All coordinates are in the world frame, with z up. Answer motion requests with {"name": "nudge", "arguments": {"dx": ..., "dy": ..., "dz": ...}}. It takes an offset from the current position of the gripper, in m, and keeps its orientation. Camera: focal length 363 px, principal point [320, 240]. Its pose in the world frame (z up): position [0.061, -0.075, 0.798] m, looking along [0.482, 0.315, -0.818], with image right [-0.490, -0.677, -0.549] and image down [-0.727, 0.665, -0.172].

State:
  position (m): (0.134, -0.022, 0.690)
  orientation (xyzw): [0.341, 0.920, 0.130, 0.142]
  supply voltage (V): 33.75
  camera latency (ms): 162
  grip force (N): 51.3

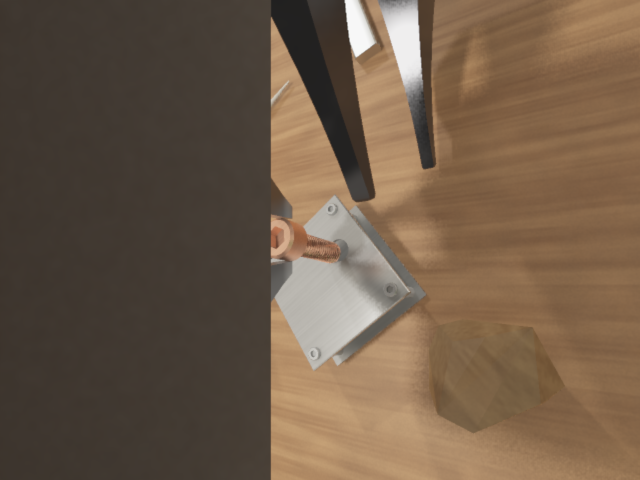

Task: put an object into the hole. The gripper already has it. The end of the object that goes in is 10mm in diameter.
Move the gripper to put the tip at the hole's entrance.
{"name": "nudge", "arguments": {"dx": -0.001, "dy": -0.003, "dz": -0.001}}
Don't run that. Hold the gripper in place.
{"name": "nudge", "arguments": {"dx": 0.000, "dy": 0.000, "dz": 0.000}}
